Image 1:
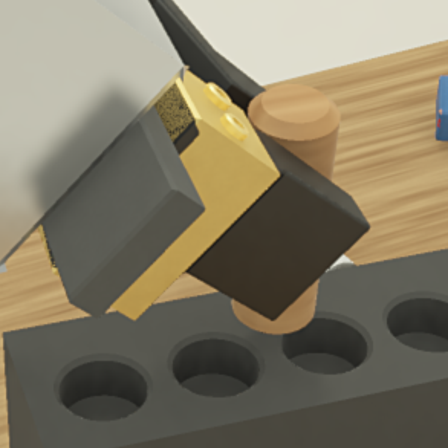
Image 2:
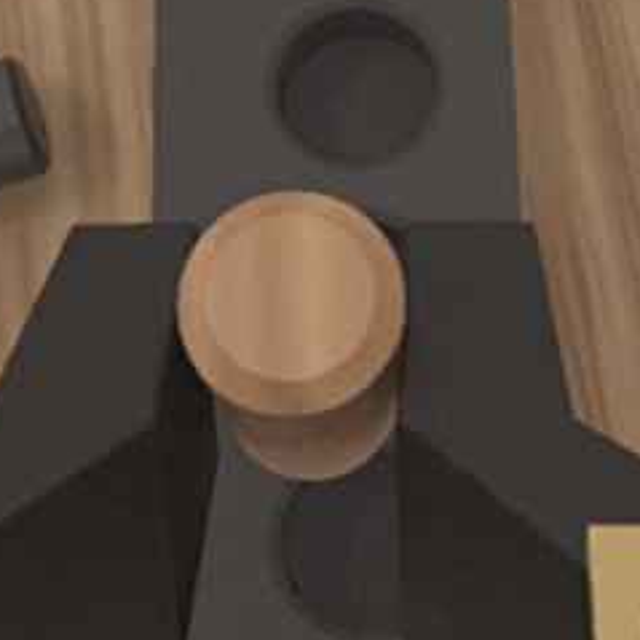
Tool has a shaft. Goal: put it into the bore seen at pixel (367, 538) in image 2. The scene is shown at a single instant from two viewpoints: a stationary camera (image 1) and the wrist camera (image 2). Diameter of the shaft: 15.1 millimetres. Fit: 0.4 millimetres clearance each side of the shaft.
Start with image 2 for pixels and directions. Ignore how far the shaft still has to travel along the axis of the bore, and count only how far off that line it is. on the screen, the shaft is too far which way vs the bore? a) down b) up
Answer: b

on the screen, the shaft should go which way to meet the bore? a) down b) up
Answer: a

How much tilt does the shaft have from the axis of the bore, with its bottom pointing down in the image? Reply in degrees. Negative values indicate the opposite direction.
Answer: 0

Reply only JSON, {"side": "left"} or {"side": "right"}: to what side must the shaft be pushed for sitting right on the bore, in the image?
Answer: {"side": "right"}

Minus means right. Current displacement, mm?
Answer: 5 mm

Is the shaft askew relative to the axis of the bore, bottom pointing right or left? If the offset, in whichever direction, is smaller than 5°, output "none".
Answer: none

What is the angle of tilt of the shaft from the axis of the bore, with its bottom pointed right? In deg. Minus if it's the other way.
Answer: -3
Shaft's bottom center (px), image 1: (272, 313)
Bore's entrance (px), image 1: (216, 363)
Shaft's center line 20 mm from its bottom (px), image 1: (281, 229)
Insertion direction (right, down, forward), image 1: [0.00, 0.79, 0.61]
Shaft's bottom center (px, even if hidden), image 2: (314, 395)
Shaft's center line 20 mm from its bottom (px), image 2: (305, 359)
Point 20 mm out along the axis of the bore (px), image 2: (353, 521)
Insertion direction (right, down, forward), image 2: [-0.01, 0.33, 0.94]
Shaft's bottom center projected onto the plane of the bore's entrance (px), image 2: (319, 403)
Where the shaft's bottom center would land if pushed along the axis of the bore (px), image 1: (270, 337)

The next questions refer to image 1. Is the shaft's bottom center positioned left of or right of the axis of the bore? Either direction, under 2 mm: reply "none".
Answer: Right

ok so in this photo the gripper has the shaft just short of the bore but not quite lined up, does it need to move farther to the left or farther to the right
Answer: farther to the left
